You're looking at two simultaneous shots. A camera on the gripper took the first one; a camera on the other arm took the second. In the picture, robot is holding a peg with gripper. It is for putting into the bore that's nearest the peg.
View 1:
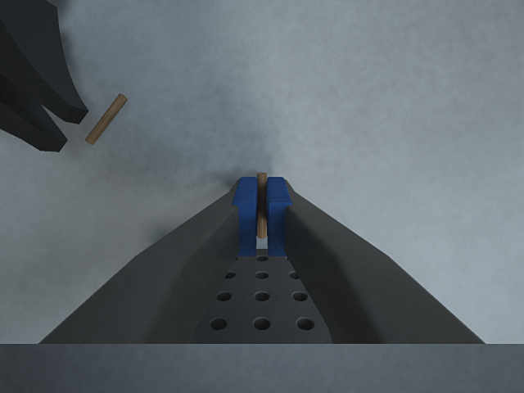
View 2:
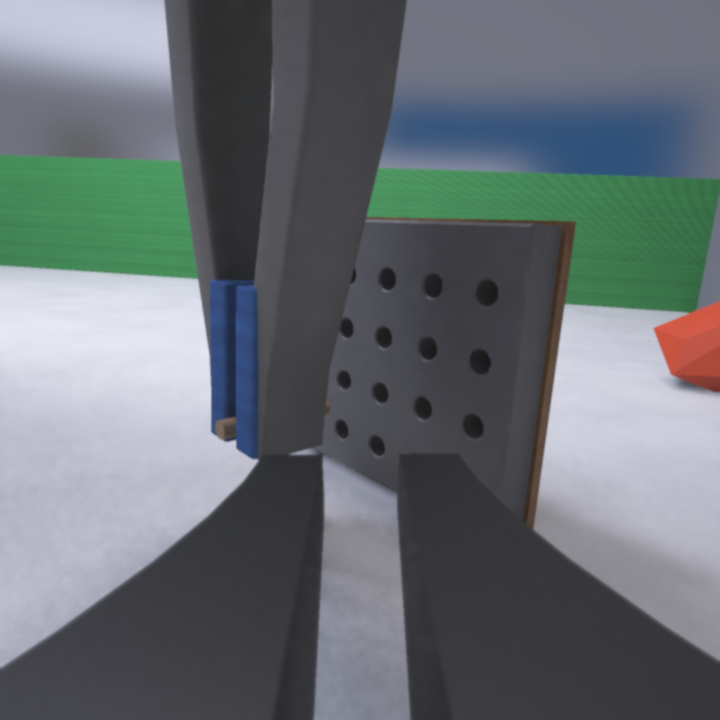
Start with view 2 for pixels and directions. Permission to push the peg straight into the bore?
Yes. It's lined up and straight, so guide it straight in.
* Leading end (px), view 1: [262, 236]
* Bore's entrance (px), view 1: [261, 274]
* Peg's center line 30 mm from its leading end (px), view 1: [262, 184]
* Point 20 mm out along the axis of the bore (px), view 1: [262, 243]
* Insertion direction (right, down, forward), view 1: [0.00, 0.96, 0.29]
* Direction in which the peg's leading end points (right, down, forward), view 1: [0.00, 0.96, 0.29]
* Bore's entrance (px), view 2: [379, 393]
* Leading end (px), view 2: [324, 407]
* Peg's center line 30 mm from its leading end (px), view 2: [239, 425]
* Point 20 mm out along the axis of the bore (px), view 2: [334, 403]
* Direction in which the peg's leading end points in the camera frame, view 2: [0.75, -0.11, 0.66]
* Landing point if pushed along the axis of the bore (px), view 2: [379, 395]
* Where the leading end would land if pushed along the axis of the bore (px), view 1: [261, 274]
